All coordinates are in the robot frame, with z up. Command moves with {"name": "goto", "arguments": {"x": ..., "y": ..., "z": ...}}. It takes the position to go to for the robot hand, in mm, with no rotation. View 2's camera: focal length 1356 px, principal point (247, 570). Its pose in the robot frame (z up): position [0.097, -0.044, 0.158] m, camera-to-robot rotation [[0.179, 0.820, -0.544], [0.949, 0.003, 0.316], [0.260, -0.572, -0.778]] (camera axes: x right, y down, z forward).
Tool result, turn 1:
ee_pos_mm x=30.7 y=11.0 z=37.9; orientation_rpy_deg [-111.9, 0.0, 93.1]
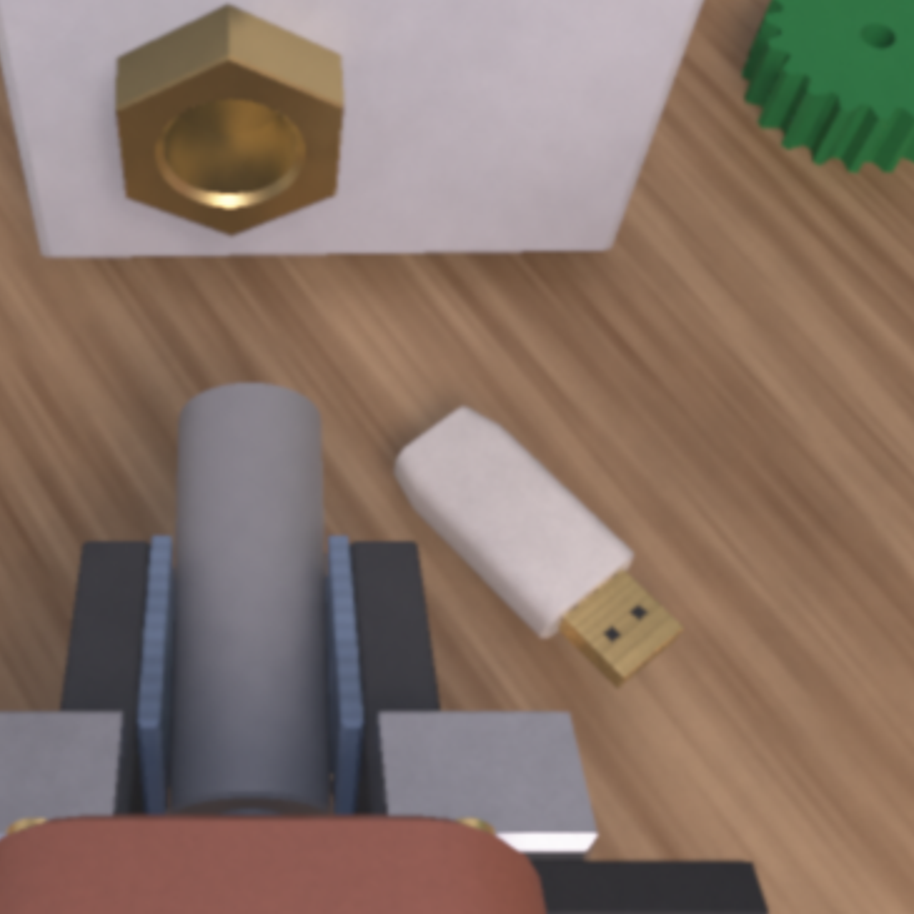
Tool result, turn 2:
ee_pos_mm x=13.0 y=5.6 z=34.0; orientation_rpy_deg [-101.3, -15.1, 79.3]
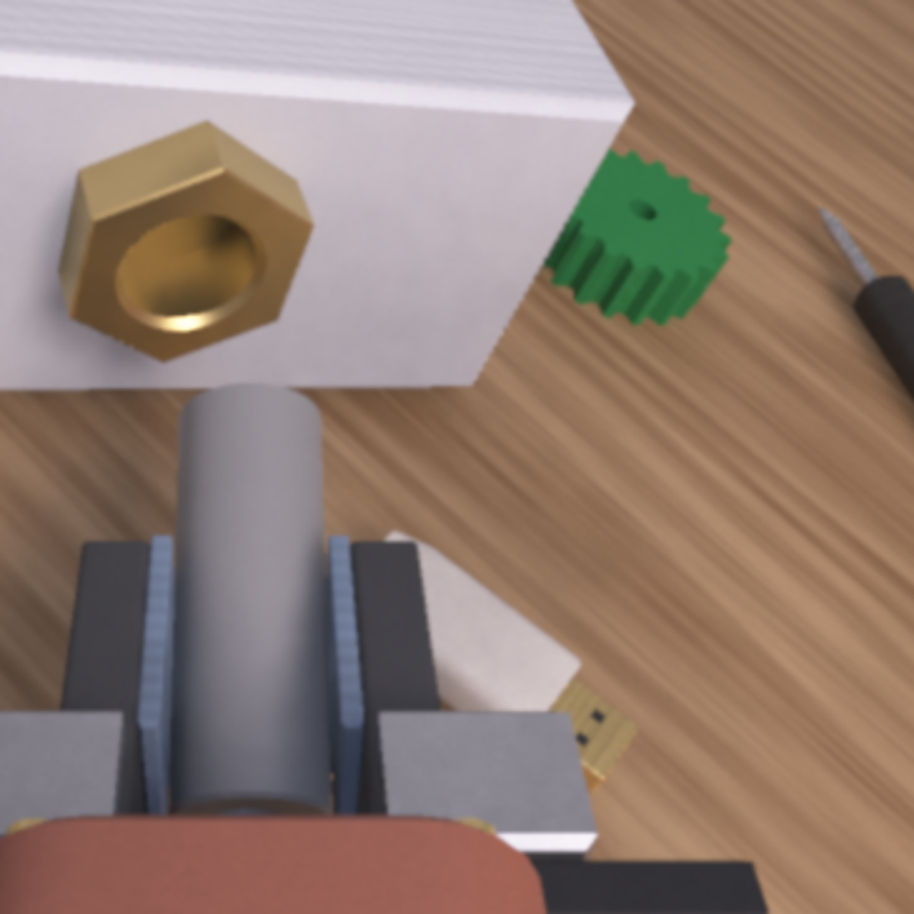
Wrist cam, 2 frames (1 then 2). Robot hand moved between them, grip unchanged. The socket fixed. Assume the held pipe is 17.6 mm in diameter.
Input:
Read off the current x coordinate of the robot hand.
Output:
13.0
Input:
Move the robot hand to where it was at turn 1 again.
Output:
{"name": "goto", "arguments": {"x": 30.7, "y": 11.0, "z": 37.9}}
